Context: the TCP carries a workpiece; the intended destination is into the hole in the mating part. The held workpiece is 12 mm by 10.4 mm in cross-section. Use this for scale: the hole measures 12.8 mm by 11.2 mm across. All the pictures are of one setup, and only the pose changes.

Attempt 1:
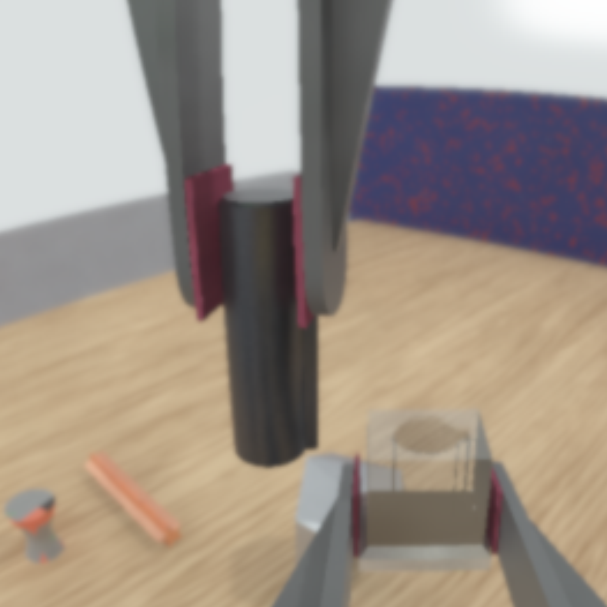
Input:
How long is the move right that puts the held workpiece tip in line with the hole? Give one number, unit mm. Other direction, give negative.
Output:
+24.1
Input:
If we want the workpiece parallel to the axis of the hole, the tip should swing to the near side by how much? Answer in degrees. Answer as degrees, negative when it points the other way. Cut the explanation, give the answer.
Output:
+1
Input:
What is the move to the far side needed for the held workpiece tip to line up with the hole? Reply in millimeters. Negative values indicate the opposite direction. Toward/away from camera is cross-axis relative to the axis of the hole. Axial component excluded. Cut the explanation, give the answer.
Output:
+14.6
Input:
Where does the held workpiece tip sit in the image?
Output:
(270, 449)
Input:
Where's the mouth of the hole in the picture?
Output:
(426, 433)
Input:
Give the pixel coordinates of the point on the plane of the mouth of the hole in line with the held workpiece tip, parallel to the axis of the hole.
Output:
(274, 486)
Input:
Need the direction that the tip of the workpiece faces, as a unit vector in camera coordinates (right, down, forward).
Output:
[-0.03, 0.91, 0.42]

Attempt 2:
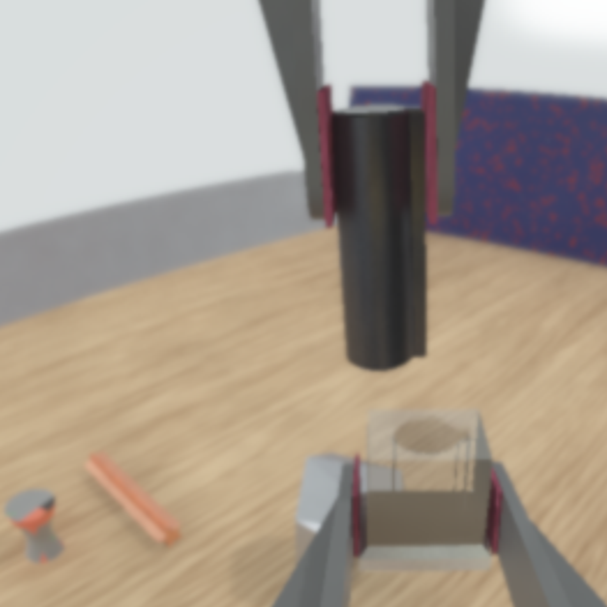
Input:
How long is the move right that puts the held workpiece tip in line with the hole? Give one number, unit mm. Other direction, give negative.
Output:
+7.5
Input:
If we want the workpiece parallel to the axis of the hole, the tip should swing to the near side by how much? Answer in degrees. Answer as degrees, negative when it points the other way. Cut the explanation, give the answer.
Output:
+4
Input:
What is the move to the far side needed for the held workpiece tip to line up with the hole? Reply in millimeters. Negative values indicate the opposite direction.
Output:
+5.6
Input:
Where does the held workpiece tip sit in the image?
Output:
(380, 356)
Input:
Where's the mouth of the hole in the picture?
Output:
(426, 433)
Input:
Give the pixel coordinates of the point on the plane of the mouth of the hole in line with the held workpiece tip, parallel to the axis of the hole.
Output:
(380, 449)
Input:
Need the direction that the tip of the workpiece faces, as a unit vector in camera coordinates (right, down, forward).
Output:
[0.04, 0.89, 0.46]

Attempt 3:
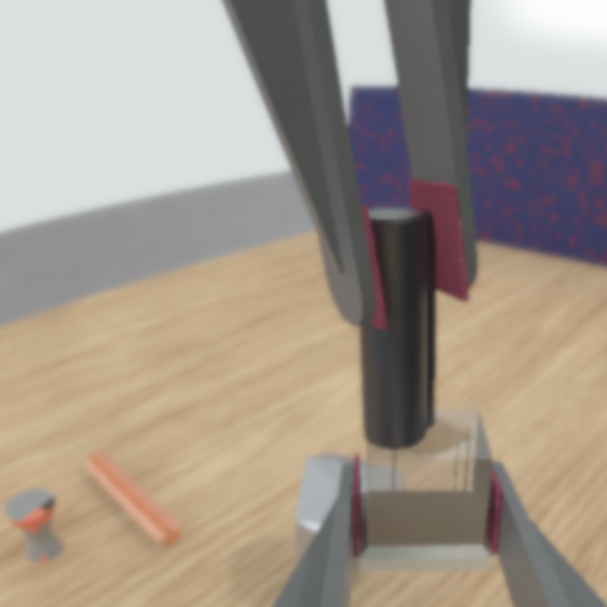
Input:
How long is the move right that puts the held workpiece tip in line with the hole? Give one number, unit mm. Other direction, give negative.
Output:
+5.3
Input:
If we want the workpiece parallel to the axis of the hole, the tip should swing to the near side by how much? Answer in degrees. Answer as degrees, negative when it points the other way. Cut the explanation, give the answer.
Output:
-2
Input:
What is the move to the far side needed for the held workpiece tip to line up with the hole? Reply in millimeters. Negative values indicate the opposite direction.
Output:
+2.7
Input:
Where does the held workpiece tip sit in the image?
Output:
(394, 435)
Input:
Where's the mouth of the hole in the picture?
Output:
(426, 433)
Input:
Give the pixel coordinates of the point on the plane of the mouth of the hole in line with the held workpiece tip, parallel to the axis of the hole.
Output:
(394, 440)
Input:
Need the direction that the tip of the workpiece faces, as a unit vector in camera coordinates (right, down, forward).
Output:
[0.03, 0.93, 0.37]

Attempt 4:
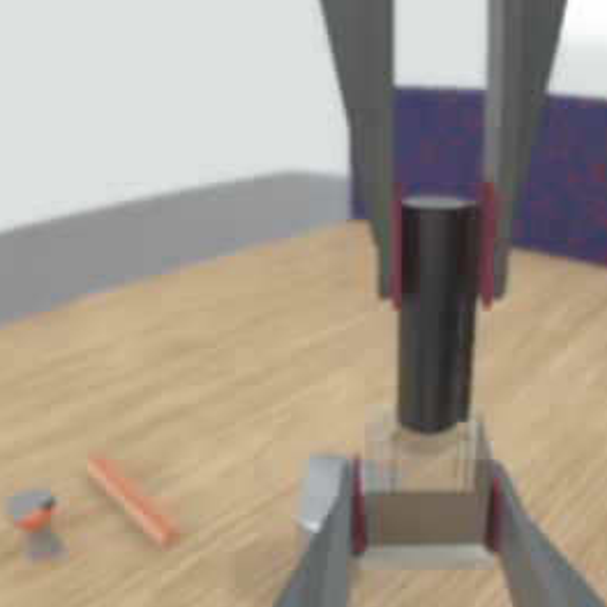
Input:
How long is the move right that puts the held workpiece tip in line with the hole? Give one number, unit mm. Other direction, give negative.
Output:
0.0
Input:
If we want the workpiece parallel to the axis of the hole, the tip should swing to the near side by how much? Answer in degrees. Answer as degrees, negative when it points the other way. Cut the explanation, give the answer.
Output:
0
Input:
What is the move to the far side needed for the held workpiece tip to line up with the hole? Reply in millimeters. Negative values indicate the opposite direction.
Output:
0.0
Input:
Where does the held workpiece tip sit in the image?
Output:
(427, 420)
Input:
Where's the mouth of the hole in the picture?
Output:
(426, 433)
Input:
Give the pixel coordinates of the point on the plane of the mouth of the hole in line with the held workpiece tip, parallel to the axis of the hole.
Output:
(426, 433)
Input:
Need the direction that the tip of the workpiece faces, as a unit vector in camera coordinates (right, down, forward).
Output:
[0.00, 0.92, 0.40]

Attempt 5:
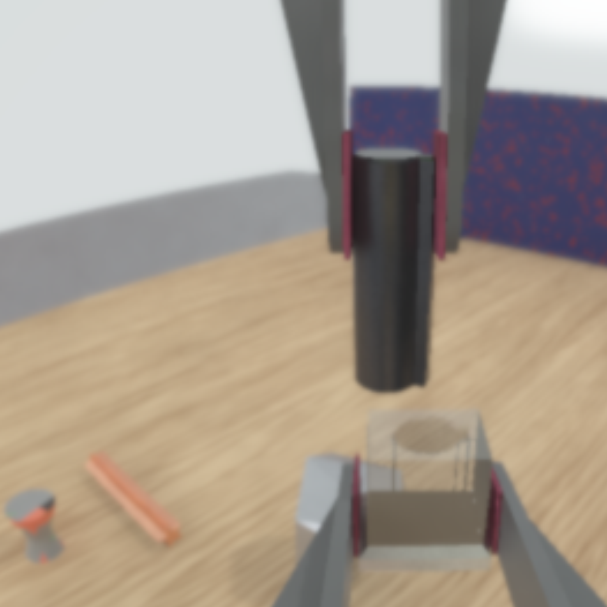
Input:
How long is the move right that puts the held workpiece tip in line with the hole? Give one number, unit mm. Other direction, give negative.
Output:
+6.8
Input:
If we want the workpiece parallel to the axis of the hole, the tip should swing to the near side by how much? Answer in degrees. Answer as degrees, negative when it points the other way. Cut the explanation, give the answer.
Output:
+3
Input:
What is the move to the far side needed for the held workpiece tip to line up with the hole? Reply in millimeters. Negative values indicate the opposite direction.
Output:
-0.1
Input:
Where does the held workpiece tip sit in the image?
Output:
(386, 379)
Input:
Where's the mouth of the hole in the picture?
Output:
(426, 433)
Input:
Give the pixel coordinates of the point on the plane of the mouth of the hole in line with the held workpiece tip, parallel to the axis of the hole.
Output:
(386, 432)
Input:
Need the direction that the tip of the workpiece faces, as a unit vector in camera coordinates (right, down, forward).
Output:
[0.00, 0.89, 0.45]
